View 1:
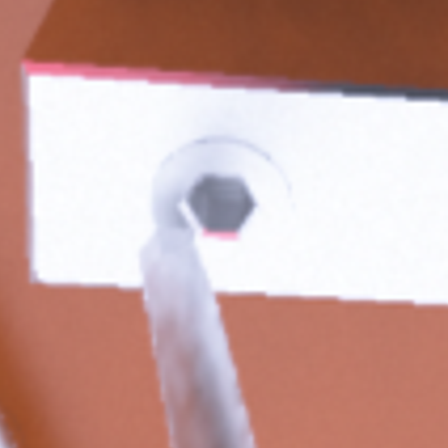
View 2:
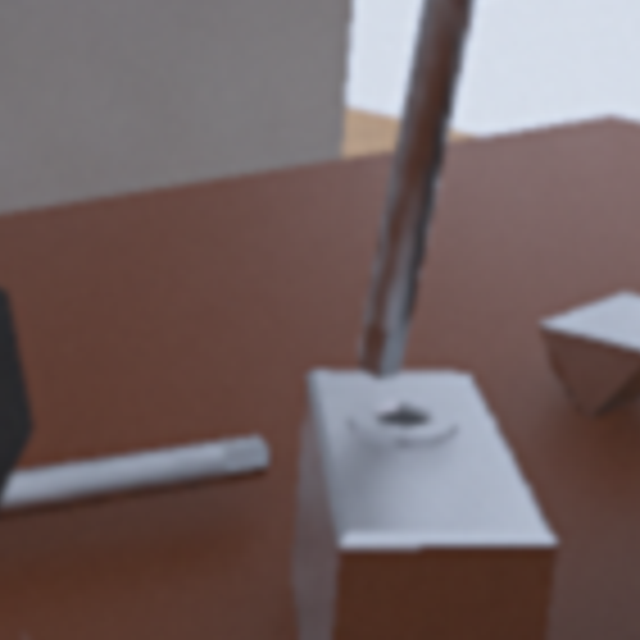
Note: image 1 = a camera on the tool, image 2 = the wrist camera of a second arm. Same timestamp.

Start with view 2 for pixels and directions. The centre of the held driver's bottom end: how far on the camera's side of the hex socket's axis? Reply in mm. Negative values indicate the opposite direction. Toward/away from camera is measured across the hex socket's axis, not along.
-5

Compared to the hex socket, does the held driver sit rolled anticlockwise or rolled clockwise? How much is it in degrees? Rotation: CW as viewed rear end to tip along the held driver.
5° clockwise

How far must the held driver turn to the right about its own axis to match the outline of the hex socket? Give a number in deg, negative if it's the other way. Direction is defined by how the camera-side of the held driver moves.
5

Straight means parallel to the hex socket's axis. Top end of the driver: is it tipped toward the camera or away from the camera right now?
toward

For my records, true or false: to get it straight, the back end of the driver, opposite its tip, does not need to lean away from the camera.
False

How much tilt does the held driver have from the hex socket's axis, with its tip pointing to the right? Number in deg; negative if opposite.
-5
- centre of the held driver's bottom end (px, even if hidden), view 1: (169, 253)
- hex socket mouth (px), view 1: (220, 207)
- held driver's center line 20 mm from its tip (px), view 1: (184, 318)
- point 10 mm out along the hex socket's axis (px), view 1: (213, 240)
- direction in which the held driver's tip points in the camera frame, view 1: [-0.24, -0.43, 0.87]
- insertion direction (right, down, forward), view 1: [-0.04, -0.49, 0.87]
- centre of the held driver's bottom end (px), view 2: (378, 368)
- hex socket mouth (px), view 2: (403, 415)
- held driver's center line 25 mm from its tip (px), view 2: (402, 240)
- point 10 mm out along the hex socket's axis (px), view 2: (408, 359)
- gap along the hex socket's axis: 6 mm
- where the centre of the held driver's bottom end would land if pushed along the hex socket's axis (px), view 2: (375, 401)
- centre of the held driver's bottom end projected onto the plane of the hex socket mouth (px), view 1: (174, 233)

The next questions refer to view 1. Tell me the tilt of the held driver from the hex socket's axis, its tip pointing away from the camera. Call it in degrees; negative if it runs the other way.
6

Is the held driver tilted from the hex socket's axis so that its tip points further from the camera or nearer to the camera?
further

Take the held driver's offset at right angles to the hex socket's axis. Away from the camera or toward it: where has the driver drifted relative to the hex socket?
Away from it

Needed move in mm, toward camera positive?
5 mm
